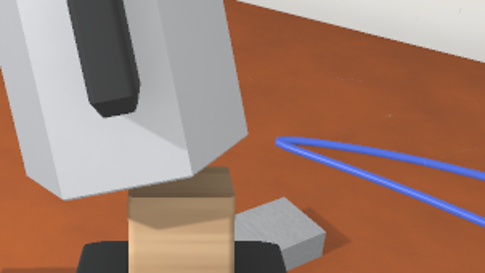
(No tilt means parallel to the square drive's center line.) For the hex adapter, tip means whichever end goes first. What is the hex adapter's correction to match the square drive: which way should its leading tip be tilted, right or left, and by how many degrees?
Left, 11 degrees

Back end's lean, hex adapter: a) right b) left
b

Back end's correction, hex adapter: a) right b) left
a

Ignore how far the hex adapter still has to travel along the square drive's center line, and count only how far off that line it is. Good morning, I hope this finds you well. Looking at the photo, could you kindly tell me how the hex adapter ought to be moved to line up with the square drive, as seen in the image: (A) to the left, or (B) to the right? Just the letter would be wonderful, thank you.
B
